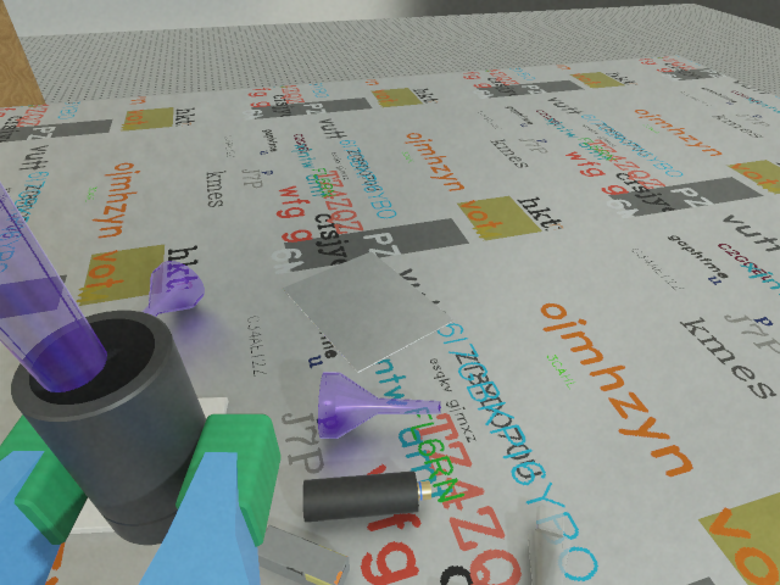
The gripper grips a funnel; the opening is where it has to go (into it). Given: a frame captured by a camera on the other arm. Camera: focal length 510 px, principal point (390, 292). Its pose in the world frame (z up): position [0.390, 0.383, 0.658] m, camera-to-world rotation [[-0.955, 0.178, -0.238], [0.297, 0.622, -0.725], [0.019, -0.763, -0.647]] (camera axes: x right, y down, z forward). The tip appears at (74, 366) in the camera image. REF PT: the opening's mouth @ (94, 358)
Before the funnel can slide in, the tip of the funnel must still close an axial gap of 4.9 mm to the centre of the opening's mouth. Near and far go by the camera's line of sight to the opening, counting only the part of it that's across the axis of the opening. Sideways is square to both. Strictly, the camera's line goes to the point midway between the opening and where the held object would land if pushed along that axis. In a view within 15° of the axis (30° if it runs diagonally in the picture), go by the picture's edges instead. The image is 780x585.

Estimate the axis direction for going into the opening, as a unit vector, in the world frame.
[-0.03, 0.01, -1.00]

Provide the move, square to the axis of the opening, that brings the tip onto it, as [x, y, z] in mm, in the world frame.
[0.2, -6.3, -0.1]

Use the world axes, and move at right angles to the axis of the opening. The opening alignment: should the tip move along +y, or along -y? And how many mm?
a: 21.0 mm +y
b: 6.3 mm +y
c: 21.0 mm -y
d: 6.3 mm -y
d

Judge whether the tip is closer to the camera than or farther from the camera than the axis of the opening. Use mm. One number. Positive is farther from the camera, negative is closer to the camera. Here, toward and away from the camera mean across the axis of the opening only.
-5.8

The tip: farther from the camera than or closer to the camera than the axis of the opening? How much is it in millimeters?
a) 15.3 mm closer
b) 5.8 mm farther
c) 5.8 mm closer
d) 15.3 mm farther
c

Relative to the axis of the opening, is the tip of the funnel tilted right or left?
Right

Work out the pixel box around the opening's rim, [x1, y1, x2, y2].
[29, 318, 154, 404]

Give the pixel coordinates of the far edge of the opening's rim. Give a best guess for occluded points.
(75, 328)

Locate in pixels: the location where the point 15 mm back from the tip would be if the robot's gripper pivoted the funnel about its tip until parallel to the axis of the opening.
(16, 274)

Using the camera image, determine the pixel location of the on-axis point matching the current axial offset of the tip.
(80, 333)

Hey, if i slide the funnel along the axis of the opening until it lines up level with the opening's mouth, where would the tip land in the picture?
(89, 391)
